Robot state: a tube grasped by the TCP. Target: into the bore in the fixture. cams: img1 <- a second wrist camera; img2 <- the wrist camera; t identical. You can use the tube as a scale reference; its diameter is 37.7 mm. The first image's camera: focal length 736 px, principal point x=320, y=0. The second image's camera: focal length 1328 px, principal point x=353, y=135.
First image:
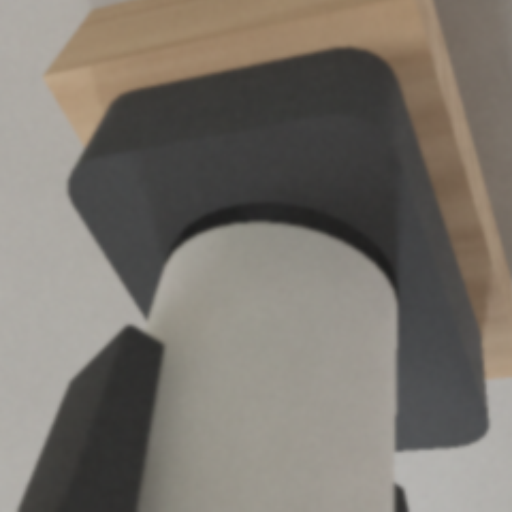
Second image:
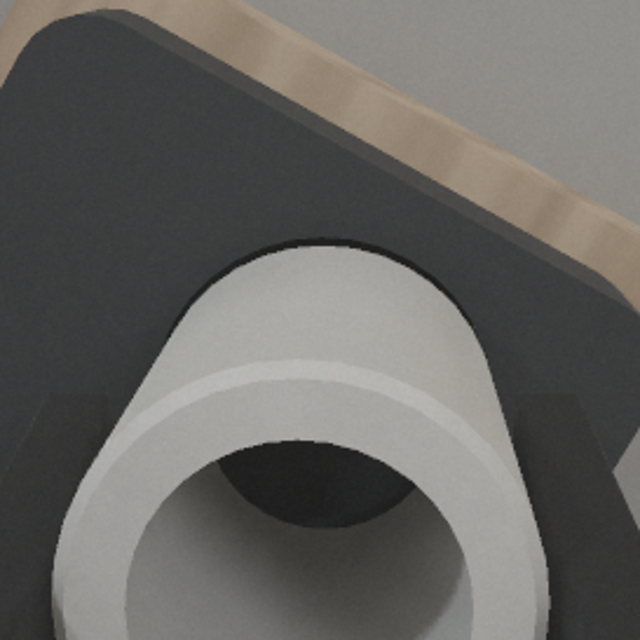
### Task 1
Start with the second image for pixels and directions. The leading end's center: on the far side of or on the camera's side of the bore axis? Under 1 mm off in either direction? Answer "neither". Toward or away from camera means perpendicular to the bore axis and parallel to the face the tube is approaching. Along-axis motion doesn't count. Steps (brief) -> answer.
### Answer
The second image: leading end at x=323, y=414, bore at x=323, y=404
The first image: leading end at x=278, y=303, bore at x=281, y=288
Let g be the gap along the axis, d the offset away from the second image's camera, and s the offset to the right in the second image
s ≈ 0.1 mm
In the second image it looks 1.1 mm out along the axis: 0.33 g + 0.95 d = 1.1
In the first image it looks 2.3 mm out along the axis: 0.79 g - 0.5 d - 0.35 s = 2.3
Solving: g = 3.0 mm, d = 0.1 mm
Final answer: neither
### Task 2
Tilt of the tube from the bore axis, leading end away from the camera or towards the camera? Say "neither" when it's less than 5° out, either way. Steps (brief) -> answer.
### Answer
If it were straight, the tube would be seen about 19° from end-on
It's seen about 18° from end-on
Its rear end leans 19 - 18 = 1° towards the camera, so its leading end points away from the camera
Final answer: neither
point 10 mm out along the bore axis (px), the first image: x=271, y=343
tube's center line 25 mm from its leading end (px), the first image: x=249, y=472
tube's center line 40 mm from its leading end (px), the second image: x=304, y=569
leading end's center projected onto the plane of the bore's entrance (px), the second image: x=323, y=405
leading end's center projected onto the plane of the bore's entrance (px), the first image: x=281, y=287
